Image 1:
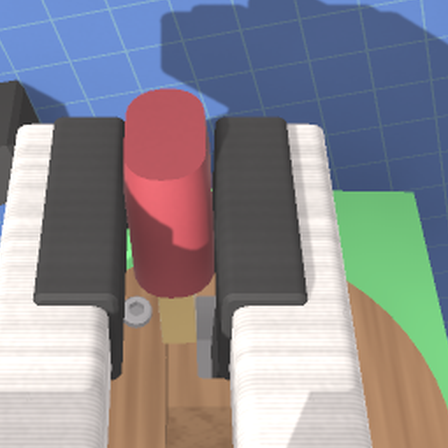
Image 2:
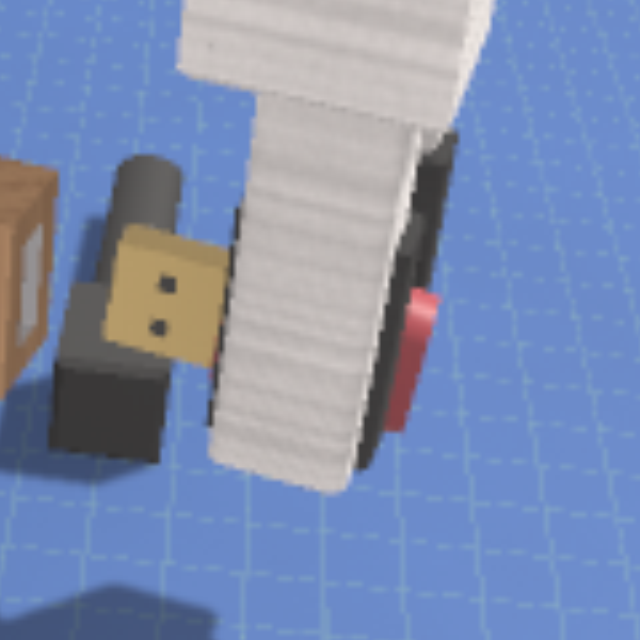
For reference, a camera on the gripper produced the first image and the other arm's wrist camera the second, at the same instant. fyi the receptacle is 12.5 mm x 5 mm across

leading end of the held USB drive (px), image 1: [179, 304]
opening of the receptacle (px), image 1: [214, 335]
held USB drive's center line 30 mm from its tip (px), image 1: [166, 148]
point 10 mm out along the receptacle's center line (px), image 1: [218, 295]
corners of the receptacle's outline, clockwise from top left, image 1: [195, 295], [230, 296], [234, 378], [197, 378]
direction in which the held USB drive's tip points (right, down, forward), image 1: [0.06, 0.80, 0.59]
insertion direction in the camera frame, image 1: [-0.02, 0.76, 0.65]
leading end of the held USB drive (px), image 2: [115, 280]
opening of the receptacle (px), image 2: [30, 285]
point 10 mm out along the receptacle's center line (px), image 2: [122, 309]
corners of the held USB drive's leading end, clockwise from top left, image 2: [129, 221], [112, 318], [101, 339], [118, 241]
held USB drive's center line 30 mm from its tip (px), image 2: [396, 358]
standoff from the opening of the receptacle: 7.4 mm
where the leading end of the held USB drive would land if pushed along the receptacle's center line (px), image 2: [48, 263]
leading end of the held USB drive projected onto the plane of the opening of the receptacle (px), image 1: [178, 334]
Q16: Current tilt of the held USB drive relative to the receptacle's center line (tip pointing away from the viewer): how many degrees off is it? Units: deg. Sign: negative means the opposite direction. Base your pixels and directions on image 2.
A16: -6
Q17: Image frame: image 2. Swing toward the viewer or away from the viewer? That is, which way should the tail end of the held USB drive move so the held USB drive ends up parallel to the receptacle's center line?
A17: toward
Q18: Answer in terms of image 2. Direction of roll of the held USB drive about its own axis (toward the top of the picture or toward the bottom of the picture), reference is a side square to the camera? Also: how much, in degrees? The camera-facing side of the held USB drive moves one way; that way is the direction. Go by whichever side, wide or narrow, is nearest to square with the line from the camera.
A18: down, 33 deg
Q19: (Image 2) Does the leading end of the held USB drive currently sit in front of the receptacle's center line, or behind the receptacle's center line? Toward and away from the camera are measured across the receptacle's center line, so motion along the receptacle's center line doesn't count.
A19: behind
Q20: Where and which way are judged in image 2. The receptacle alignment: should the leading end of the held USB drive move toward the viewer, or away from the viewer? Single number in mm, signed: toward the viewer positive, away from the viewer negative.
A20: +4.4
